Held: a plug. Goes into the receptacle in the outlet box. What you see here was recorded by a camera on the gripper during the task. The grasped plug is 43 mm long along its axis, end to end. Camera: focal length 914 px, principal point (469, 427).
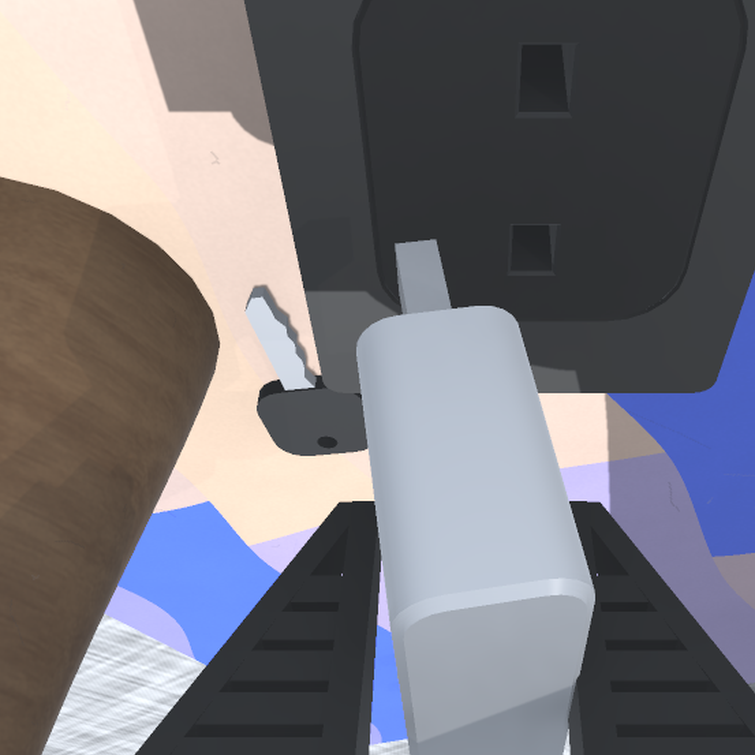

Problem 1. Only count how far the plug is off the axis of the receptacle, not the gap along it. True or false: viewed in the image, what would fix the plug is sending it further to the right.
True

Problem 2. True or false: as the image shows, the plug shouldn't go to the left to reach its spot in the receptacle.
True

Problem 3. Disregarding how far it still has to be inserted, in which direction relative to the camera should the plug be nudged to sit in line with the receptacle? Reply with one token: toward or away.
toward

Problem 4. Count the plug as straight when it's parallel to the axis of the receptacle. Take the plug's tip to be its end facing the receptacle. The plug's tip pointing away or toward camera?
away

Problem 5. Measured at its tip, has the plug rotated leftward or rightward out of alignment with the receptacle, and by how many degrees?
Leftward, 10°
